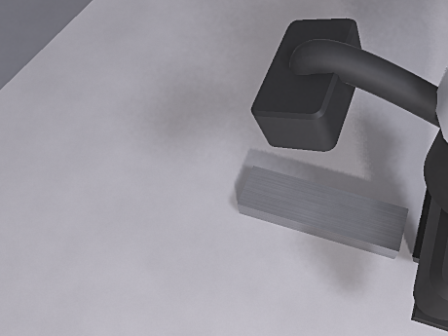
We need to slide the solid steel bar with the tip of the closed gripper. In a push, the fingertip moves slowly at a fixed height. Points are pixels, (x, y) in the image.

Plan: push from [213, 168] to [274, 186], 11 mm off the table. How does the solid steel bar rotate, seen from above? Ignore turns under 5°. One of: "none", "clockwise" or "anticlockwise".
none
